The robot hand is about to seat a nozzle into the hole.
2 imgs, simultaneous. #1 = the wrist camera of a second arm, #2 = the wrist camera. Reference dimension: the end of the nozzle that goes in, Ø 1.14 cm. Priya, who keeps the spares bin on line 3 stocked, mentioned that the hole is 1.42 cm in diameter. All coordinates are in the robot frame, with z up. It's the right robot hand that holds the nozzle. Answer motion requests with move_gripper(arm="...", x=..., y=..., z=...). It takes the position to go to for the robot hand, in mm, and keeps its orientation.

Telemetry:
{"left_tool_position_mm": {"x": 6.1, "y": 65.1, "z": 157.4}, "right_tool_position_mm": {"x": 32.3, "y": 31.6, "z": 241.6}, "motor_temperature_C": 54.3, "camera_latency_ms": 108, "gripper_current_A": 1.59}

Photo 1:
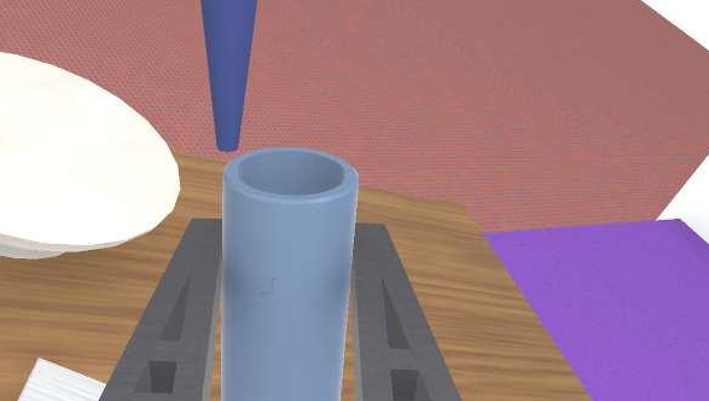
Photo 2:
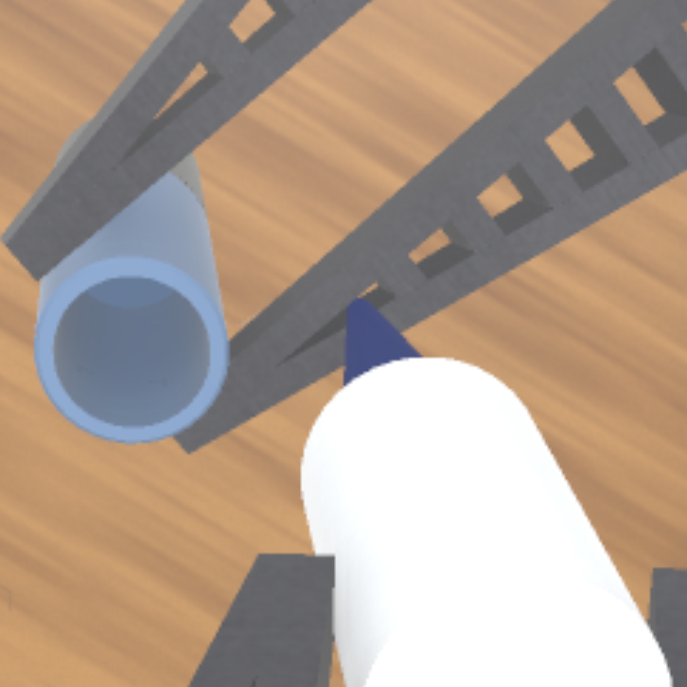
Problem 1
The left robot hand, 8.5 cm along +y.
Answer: move_gripper(arm="left", x=6.1, y=150.1, z=157.4)

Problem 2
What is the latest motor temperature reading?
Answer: 54.3 C
